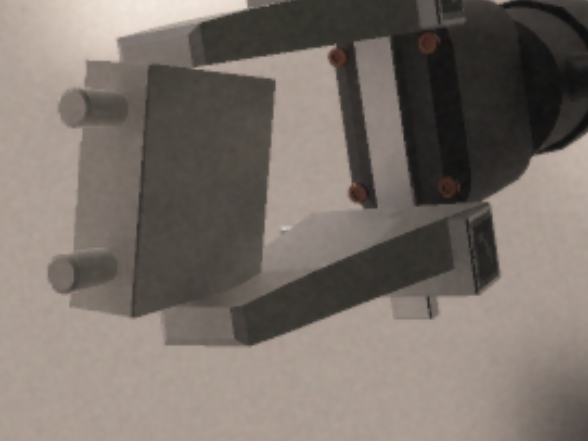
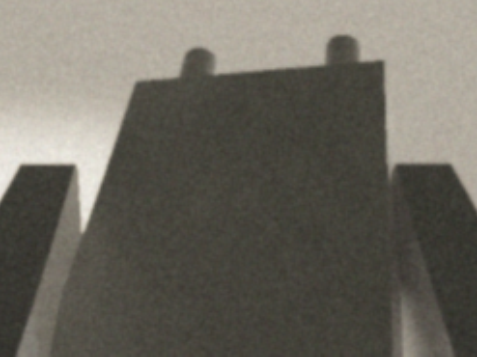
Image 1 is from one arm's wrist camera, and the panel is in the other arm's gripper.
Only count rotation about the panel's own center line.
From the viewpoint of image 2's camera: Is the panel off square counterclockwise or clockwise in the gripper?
Counterclockwise

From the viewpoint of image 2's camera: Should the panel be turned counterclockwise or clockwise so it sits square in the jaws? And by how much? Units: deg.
11.0 degrees clockwise

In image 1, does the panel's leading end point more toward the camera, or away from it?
Toward

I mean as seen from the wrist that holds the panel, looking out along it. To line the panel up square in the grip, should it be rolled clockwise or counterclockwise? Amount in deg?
11.0 degrees clockwise
